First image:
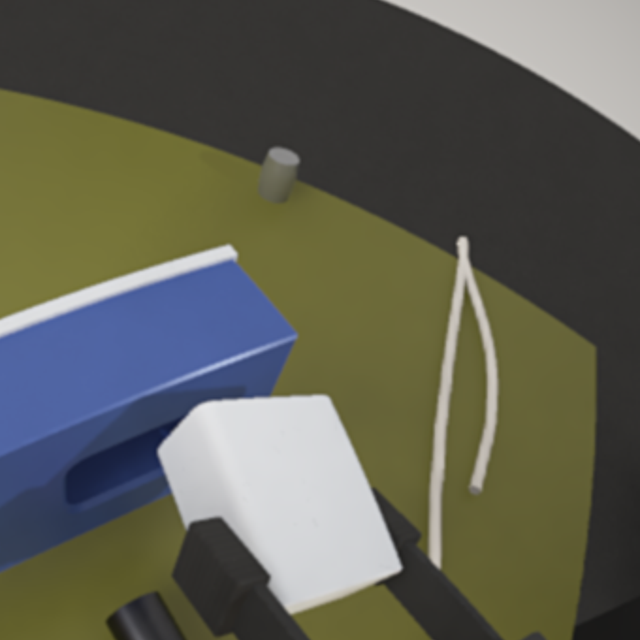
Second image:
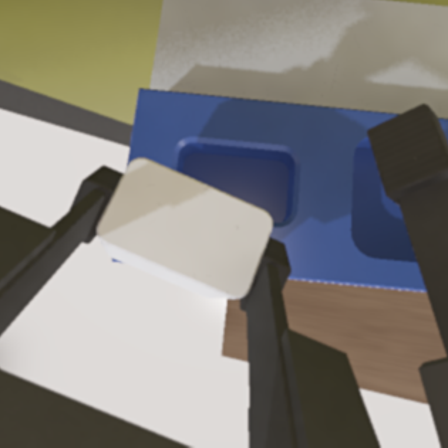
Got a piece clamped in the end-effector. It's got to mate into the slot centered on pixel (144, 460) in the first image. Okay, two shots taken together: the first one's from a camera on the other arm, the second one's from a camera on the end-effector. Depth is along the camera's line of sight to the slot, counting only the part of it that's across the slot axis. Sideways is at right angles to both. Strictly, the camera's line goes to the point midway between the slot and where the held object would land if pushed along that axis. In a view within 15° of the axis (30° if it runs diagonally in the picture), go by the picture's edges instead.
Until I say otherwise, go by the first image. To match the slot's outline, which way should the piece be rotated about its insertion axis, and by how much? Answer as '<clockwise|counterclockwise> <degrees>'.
counterclockwise 17
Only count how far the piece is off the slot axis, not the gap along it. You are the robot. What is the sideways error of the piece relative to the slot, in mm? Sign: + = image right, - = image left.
+29.3 mm
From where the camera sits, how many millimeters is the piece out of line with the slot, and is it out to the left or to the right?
29.3 mm, to the right
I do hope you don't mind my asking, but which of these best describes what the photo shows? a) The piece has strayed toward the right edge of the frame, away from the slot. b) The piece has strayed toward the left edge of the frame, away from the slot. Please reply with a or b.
a
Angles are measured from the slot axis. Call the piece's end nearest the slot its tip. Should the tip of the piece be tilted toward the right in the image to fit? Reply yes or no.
no
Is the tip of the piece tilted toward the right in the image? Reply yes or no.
yes
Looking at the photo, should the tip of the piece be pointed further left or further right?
It should be pointed further left.
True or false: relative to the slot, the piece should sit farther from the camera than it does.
True
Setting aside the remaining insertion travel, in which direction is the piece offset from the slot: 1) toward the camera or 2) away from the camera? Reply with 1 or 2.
1
